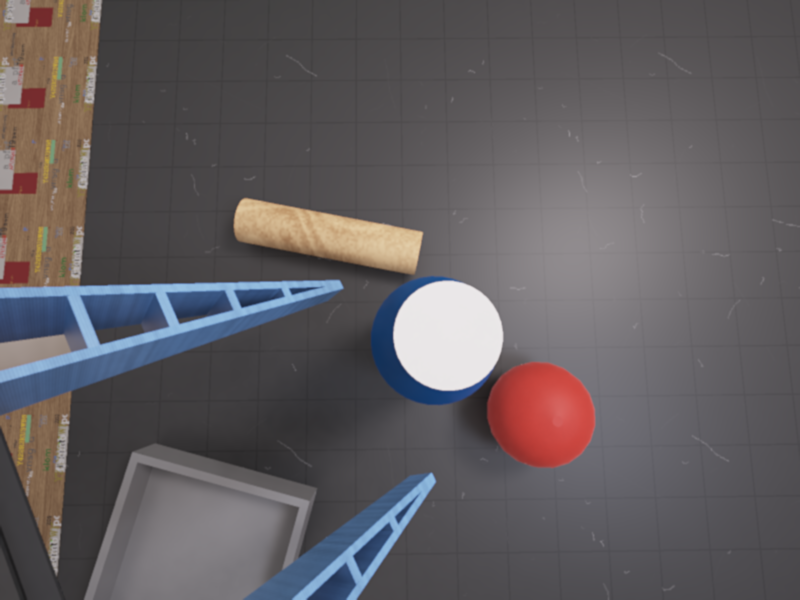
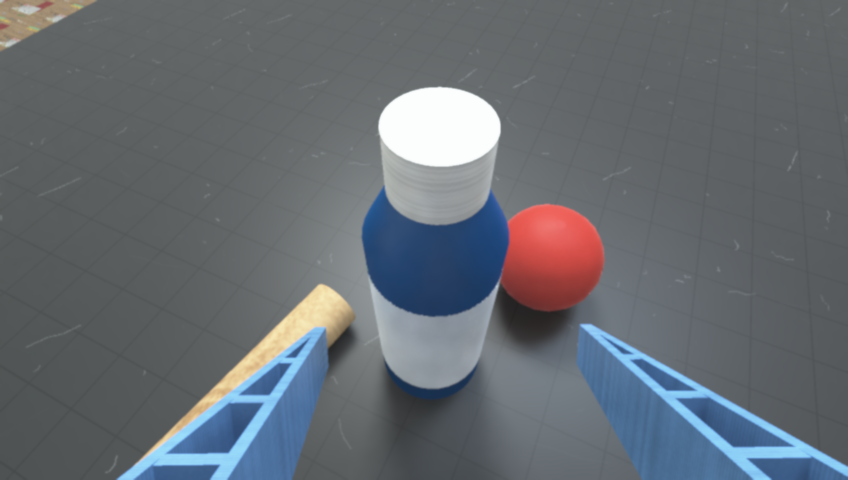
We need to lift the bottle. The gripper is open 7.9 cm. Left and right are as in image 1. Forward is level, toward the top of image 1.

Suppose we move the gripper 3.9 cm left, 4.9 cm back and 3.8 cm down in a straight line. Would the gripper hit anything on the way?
No.
